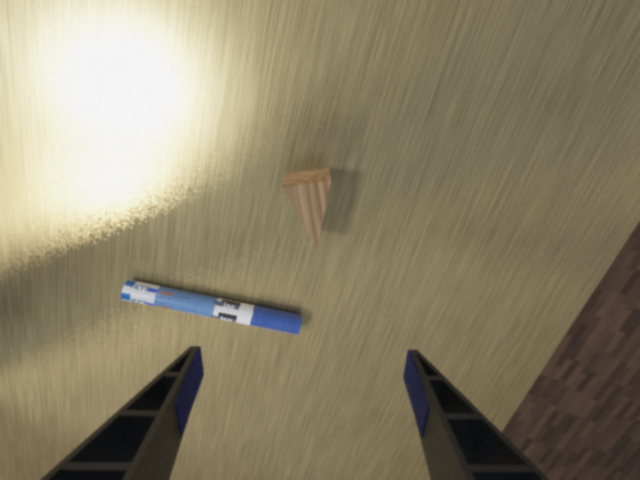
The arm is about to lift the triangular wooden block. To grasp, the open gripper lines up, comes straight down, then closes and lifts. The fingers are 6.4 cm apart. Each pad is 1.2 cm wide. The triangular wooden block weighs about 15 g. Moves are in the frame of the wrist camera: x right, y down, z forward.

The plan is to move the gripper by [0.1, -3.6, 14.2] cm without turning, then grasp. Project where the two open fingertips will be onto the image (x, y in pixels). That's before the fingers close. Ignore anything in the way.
[269, 241] and [360, 244]

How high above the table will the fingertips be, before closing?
2.3 cm

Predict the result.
It's held firmly, and lifts cleanly.

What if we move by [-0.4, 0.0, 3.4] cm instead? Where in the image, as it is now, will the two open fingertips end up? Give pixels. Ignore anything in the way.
[219, 333] and [376, 335]

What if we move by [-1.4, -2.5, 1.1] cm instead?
[171, 278] and [357, 282]

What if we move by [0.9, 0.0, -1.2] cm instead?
[221, 375] and [447, 378]

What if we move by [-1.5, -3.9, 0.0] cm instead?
[155, 235] and [358, 240]
